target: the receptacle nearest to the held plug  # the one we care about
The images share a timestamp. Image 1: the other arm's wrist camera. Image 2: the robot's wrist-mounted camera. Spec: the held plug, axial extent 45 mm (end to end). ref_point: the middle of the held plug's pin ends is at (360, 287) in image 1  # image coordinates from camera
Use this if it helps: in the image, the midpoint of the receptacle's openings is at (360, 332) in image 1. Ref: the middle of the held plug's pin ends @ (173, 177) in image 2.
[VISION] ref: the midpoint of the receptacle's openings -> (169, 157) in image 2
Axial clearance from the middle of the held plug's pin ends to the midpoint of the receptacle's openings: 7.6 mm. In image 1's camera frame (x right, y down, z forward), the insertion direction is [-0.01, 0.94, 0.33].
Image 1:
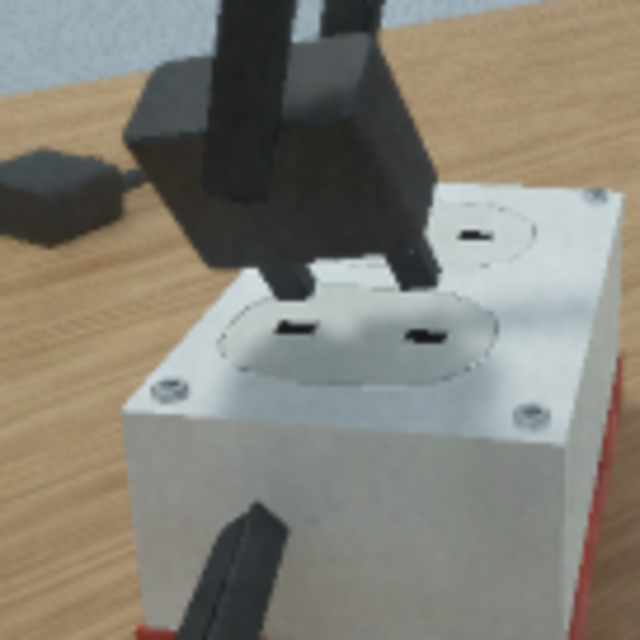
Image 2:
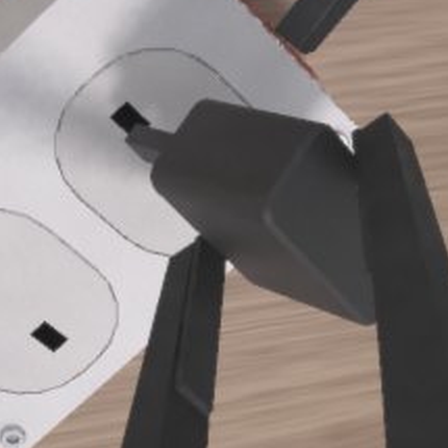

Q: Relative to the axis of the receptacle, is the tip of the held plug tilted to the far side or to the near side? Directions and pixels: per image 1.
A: Far side

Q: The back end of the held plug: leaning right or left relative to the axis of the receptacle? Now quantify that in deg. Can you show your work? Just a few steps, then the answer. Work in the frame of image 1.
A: Tip at (360, 287)
30 mm back along its center line: (289, 160)
If it were straight, that would be at (352, 112)
The difference has a component of 63.8 px left
At about 6.63 px/mm, that's 63.8 / 6.63 = 9.6 mm
Its back end leans asin(9.6 / 30) = 19° that way, so its tip points right
Answer: Left, 19°

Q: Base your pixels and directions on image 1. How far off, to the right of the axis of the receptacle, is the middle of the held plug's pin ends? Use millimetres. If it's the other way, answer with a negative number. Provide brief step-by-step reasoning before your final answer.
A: Tip at (360, 287), receptacle at (360, 332)
Gap along the axis ≈ 7.6 mm
Pushed straight in, it lands at (361, 329)
Its miss has a component of 1.4 px right
Scale that way ≈ 6.09 px/mm
Offset = 1.4 / 6.09 = 0.2 mm
Answer: +0.2

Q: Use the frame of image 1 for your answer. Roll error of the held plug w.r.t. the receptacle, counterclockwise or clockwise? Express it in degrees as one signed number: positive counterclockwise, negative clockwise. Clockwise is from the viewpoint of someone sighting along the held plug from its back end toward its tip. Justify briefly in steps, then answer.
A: Across its tip, its midline runs from (281, 294) to (440, 280)
Matched to the receptacle, that would run from (281, 296) to (441, 278)
So it's rolled about 2° clockwise
Answer: -2

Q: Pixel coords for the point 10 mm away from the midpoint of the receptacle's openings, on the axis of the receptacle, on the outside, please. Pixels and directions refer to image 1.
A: (358, 276)

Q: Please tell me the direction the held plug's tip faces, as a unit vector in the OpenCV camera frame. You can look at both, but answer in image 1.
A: [0.25, 0.69, 0.68]

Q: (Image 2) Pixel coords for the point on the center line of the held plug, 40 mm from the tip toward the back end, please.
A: (327, 224)

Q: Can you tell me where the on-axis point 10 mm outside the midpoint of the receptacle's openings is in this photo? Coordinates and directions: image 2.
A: (179, 178)

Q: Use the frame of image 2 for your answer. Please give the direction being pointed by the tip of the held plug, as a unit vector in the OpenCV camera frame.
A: [-0.69, -0.12, 0.71]

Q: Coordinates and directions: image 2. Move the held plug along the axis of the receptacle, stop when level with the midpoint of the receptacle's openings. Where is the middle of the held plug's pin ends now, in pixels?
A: (166, 160)
